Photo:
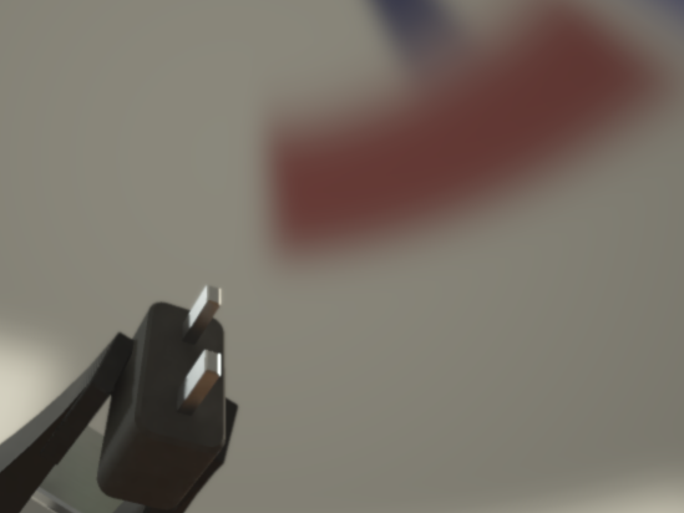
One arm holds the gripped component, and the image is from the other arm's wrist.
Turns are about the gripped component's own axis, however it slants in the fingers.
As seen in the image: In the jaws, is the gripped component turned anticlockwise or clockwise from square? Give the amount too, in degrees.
anticlockwise, 14.8°

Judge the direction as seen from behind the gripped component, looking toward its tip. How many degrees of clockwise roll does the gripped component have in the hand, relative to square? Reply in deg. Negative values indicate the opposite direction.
+14.8
